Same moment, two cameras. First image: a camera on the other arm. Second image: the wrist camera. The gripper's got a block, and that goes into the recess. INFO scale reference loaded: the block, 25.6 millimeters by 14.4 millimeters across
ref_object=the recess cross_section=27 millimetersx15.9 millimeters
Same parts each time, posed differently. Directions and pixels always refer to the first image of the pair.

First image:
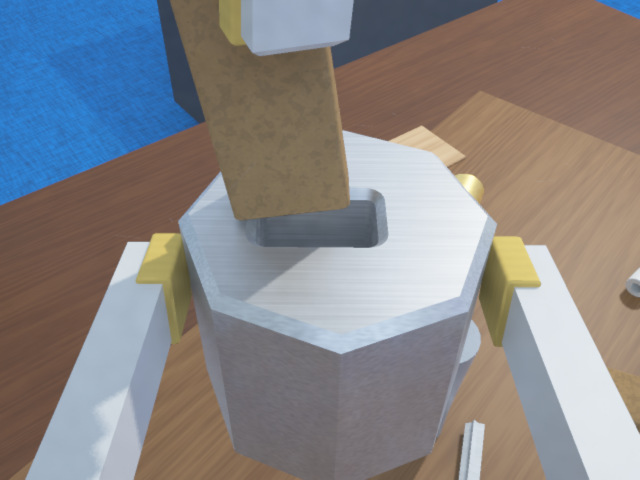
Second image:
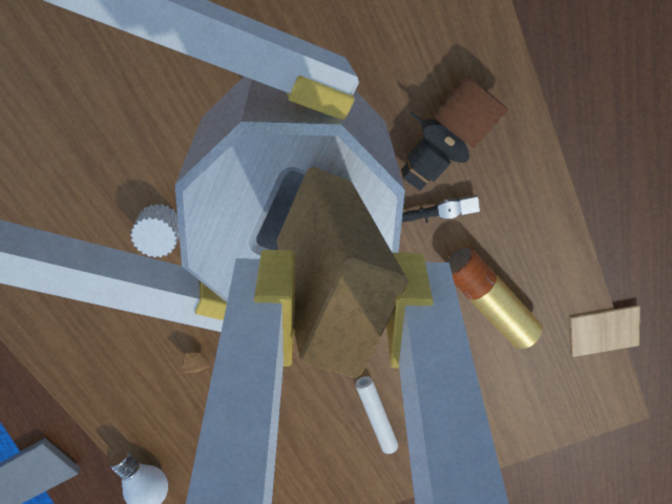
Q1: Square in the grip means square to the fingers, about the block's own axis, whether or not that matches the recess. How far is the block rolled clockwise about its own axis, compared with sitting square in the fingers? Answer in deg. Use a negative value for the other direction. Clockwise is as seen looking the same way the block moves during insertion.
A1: 22
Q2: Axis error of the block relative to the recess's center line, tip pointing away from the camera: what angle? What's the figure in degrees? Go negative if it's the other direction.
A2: -4
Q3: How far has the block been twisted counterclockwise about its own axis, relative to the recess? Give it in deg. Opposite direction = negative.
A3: 0
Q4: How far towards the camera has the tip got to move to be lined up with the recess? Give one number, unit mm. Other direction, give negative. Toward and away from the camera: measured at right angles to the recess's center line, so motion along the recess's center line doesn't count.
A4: 4.0
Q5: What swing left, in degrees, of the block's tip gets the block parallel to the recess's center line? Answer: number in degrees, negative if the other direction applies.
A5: 9
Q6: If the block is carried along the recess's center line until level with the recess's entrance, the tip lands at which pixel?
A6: (293, 204)
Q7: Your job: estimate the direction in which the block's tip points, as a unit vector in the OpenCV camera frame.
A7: [0.15, 0.75, 0.65]

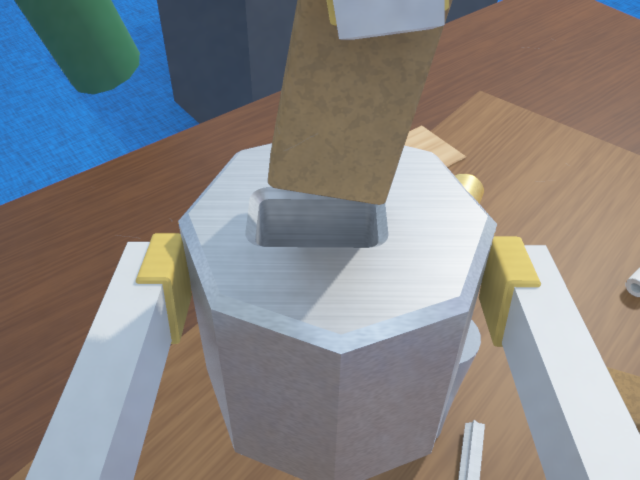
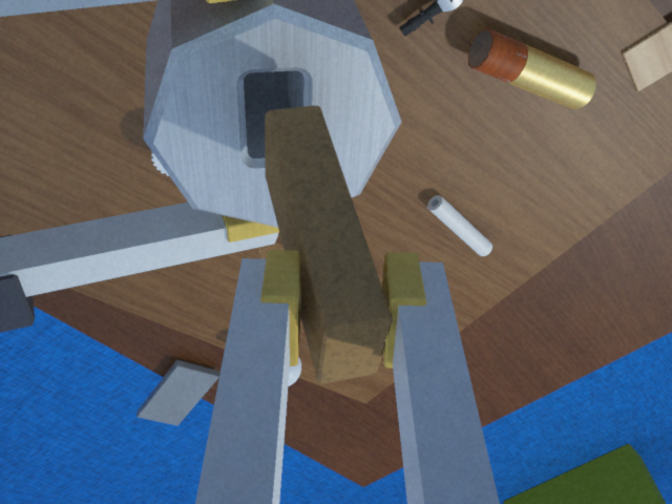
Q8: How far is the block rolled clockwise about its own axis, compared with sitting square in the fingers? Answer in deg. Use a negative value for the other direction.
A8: 3
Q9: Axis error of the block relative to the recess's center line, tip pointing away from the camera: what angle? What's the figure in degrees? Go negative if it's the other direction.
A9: -5
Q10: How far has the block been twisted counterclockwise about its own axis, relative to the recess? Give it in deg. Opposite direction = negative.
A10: 0
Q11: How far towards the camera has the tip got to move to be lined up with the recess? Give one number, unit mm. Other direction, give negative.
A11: 3.3
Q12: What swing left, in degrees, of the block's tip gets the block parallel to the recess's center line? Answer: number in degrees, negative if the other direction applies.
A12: -11
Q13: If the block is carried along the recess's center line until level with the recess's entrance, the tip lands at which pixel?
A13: (325, 206)
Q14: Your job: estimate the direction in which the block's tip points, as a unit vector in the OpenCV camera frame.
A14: [-0.20, 0.75, 0.63]

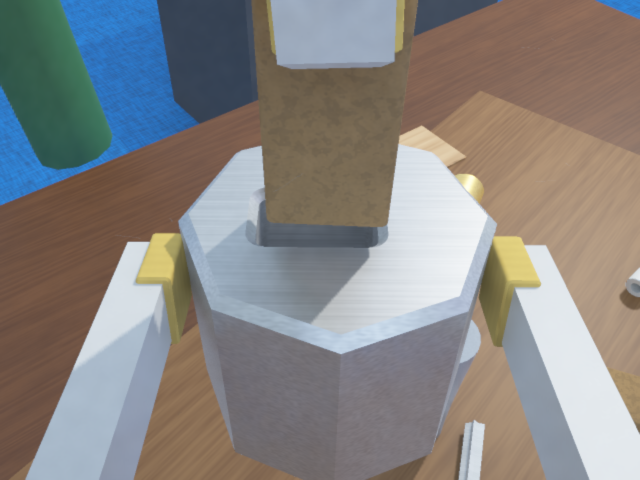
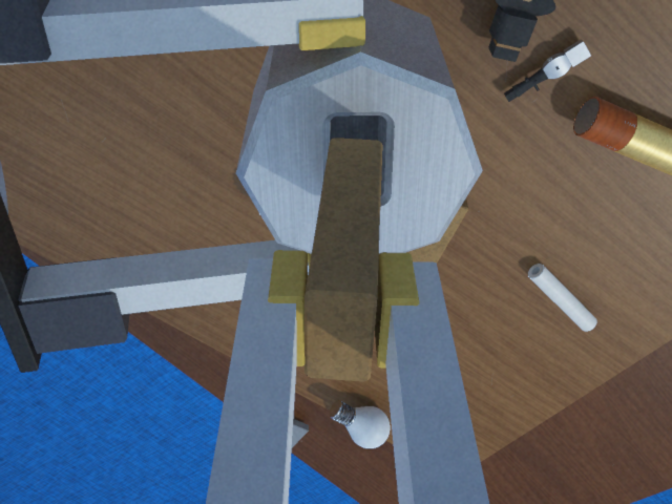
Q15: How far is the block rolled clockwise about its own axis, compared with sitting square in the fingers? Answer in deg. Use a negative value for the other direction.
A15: 0
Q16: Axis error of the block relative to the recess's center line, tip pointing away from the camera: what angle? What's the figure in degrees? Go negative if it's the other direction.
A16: 4
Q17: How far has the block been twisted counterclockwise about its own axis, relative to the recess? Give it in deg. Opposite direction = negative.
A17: -2
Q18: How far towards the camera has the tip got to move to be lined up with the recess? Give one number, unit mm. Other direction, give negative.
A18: -1.2
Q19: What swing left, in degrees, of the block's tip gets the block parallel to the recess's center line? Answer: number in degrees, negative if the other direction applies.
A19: 0
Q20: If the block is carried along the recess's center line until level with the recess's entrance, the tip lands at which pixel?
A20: (327, 219)
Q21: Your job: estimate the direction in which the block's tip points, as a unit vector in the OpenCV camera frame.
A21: [-0.01, 0.66, 0.75]
